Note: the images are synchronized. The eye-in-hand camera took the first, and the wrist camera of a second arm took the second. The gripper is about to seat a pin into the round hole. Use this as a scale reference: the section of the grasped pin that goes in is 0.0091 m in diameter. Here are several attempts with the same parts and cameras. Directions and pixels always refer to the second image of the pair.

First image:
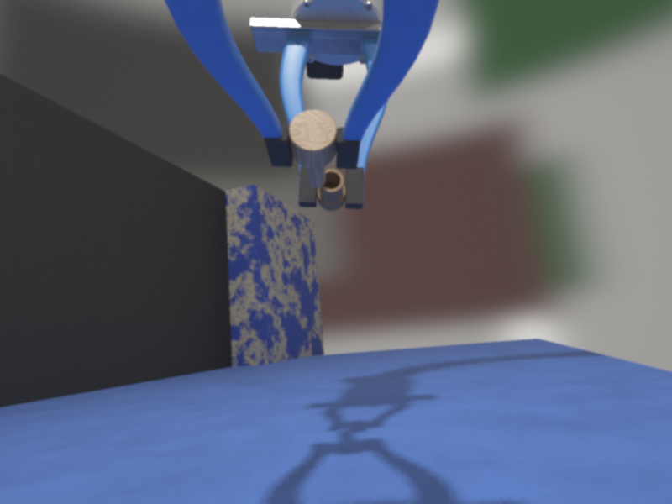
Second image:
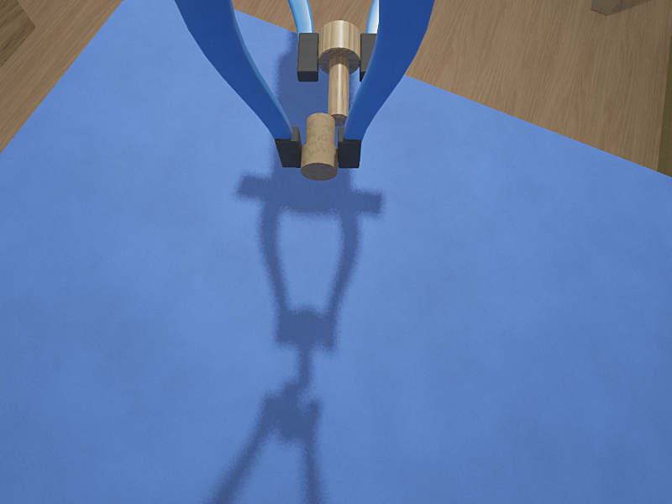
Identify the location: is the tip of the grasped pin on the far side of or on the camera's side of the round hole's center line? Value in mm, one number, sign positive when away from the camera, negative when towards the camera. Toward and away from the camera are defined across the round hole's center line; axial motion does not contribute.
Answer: 0.6
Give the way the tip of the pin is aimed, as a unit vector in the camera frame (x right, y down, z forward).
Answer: [-0.02, 0.97, -0.24]

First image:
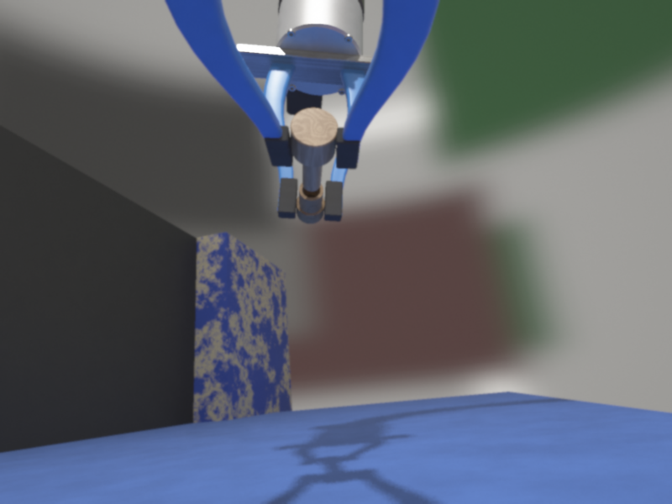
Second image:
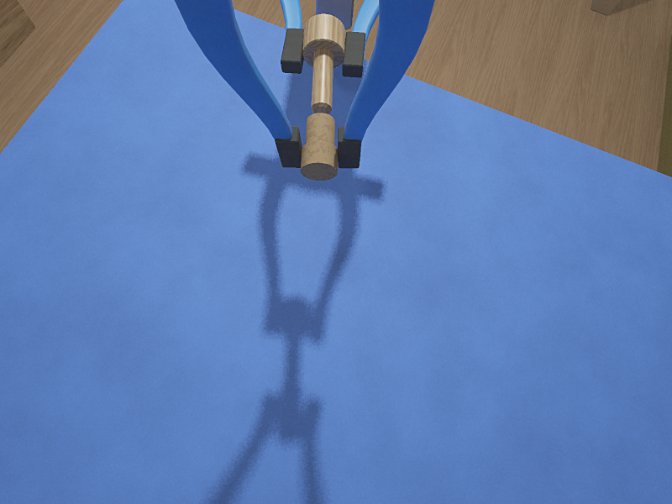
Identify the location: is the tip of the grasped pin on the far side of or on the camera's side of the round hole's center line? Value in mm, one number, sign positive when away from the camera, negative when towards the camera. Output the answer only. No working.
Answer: 0.0
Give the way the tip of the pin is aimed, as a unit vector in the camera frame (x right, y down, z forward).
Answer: [-0.02, 0.95, -0.30]

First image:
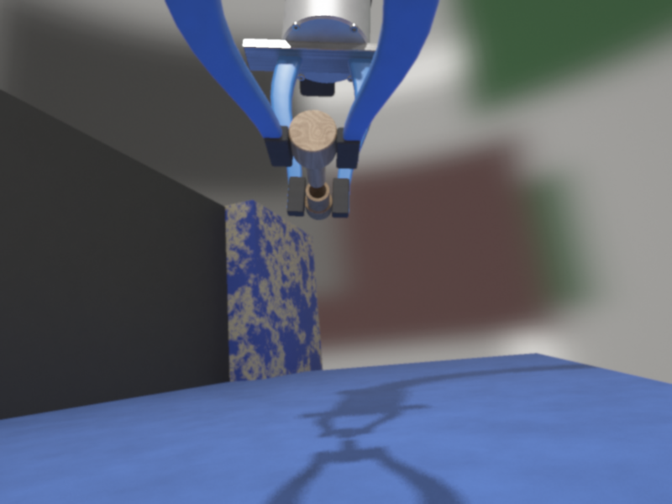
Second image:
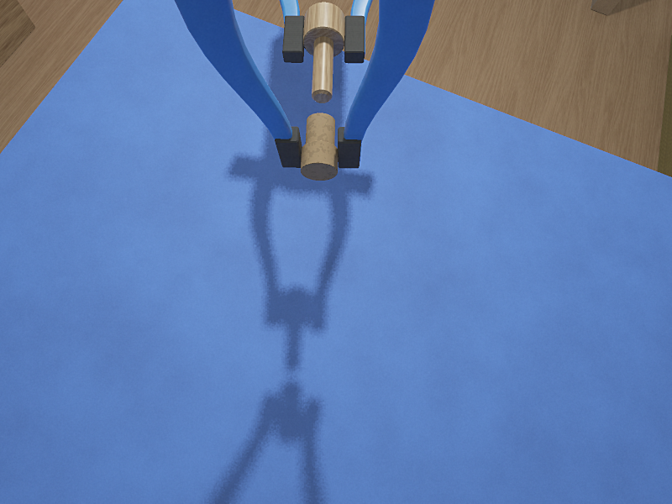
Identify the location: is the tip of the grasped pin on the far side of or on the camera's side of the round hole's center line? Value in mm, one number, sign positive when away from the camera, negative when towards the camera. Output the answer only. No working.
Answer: 0.0
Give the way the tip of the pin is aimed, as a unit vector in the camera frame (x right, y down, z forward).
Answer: [-0.02, 0.96, -0.29]

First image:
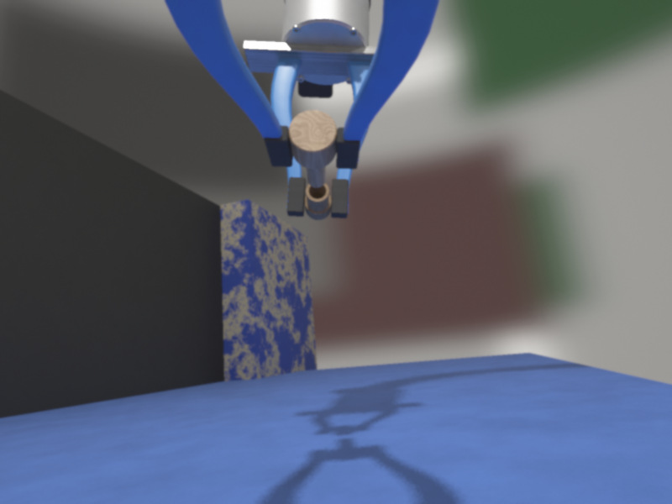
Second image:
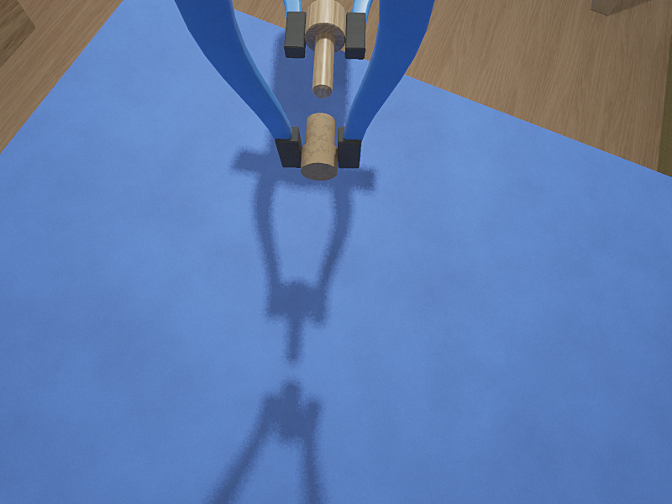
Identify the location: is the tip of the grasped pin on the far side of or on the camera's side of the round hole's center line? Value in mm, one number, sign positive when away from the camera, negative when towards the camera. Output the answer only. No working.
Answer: 1.4
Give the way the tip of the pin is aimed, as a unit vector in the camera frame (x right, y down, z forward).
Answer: [-0.04, 0.95, -0.29]

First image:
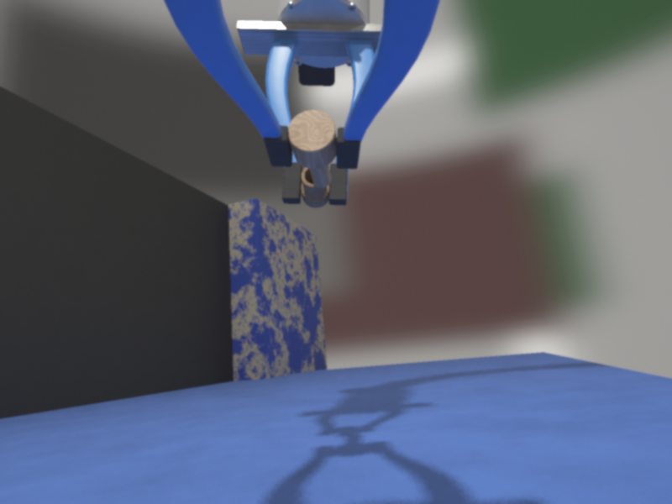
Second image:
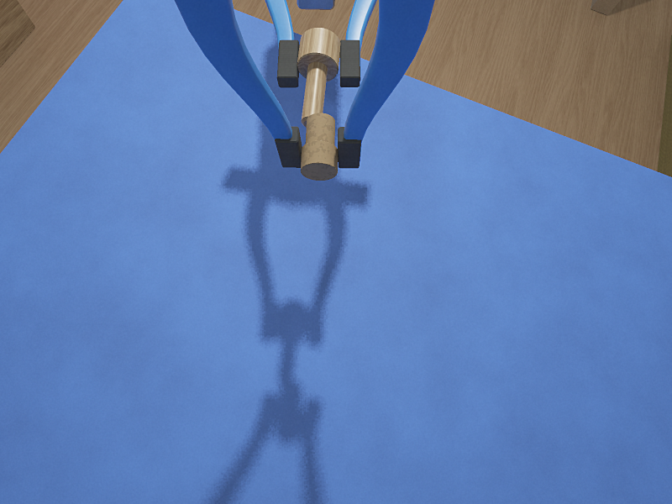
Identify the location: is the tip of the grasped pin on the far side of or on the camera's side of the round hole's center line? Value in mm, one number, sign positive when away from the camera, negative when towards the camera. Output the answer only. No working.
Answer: 3.2
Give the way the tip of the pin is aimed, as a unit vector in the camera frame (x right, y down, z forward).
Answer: [-0.08, 0.95, -0.29]
